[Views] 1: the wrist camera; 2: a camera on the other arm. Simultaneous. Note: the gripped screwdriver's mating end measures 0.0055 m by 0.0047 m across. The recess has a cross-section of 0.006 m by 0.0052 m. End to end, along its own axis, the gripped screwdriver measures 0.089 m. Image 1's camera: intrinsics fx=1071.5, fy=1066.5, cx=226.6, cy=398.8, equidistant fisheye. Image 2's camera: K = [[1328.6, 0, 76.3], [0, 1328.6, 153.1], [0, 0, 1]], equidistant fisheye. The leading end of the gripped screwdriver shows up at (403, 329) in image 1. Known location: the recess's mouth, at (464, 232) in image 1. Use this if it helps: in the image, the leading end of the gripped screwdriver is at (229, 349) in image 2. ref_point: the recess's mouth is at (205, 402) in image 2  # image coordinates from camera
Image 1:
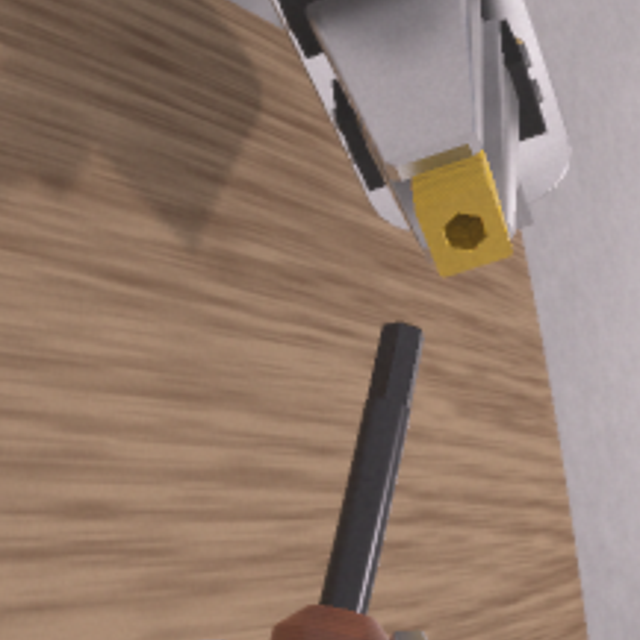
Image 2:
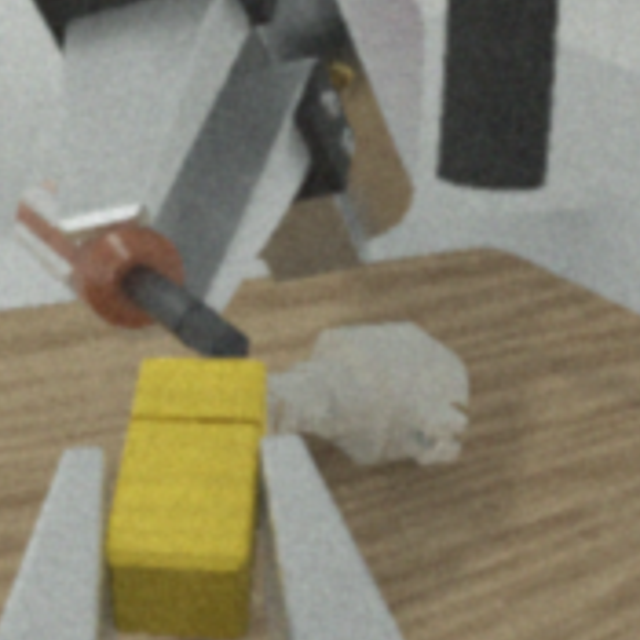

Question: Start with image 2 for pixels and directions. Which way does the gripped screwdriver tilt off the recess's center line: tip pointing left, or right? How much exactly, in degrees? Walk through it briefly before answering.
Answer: Tip at (229, 349)
50 mm back along its center line: (110, 260)
If it were straight, that would be at (256, 117)
The difference has a component of 129.2 px left
At about 7.11 px/mm, that's 129.2 / 7.11 = 18.2 mm
Its back end leans asin(18.2 / 50) = 21° that way, so its tip points right
=> right, 21°
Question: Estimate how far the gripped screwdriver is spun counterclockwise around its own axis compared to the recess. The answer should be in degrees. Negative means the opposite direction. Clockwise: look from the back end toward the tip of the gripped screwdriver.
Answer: -14
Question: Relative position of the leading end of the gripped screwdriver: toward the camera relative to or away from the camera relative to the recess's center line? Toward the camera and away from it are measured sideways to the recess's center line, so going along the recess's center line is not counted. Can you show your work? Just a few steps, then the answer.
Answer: Image 2: tip at (229, 349), recess at (205, 402)
Image 1: tip at (403, 329), recess at (464, 232)
Let g be the gap along the axis, d the offset away from image 2's camera, and s the offset to the right in image 2
s ≈ 1.7 mm
In image 2 it looks 6.0 mm out along the axis: 0.67 g - 0.74 d + 0.01 s = 6.0
In image 1 it looks -9.3 mm across the axis (right is positive): -0.96 d - 0.27 s = -9.3
Solving: g = 19.1 mm, d = 9.2 mm
=> away
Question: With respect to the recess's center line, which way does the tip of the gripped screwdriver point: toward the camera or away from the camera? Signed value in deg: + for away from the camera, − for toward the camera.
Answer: -27
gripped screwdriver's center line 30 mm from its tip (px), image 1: (350, 574)
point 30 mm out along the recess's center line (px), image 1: (489, 366)
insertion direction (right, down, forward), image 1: [0.09, -0.61, 0.78]
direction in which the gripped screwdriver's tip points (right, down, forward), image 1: [0.24, -0.92, 0.31]
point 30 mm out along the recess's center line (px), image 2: (230, 220)
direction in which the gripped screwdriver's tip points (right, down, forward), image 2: [0.23, 0.11, -0.97]
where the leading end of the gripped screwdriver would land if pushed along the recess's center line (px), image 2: (214, 473)
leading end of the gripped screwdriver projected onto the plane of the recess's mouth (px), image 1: (397, 250)
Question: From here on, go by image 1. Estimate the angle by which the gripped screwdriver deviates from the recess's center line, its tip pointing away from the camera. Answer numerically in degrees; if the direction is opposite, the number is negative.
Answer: -30
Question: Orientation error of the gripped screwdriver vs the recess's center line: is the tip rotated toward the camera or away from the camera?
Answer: toward
